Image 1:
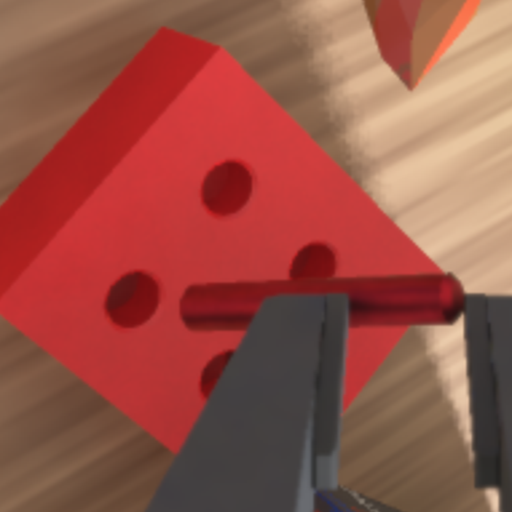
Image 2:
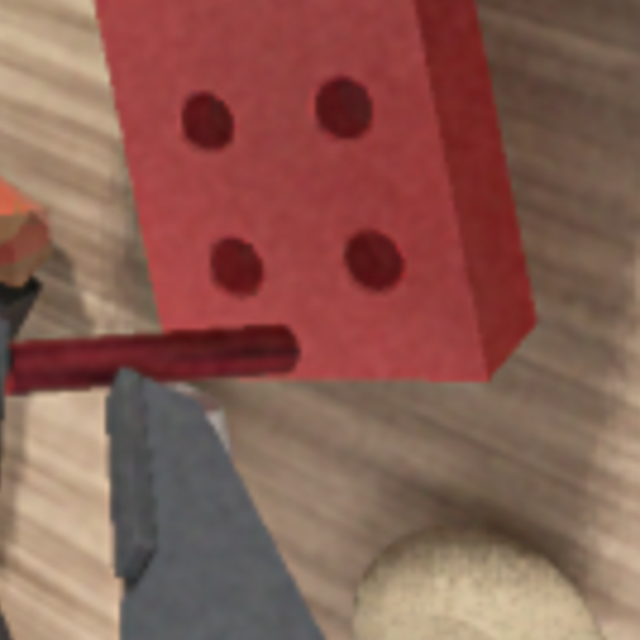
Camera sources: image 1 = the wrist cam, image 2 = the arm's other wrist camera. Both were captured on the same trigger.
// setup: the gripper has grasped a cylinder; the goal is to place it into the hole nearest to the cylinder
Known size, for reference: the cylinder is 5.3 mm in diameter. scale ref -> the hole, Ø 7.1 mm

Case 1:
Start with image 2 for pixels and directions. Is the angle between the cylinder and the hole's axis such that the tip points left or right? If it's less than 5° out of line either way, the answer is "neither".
right
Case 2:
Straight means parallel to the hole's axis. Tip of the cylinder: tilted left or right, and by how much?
Right by 34°
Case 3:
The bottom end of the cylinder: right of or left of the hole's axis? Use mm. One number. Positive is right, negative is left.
-1.9
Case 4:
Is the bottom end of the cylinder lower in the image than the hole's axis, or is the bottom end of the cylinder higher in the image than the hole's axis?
lower
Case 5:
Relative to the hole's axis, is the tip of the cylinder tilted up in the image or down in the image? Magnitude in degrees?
down, 6°
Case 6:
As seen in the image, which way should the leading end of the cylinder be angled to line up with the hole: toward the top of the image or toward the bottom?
top
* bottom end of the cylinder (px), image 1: (188, 307)
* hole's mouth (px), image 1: (135, 301)
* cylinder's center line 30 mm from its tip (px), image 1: (427, 299)
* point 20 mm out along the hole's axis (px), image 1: (202, 354)
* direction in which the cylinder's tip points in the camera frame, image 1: [-0.90, 0.13, 0.42]
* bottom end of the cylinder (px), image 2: (290, 348)
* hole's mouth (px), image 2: (371, 262)
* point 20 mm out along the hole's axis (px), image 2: (298, 321)
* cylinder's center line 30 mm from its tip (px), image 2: (29, 367)
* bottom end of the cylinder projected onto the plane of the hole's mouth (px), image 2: (355, 294)
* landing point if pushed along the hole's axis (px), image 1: (130, 265)
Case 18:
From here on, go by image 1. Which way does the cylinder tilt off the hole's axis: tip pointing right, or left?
left
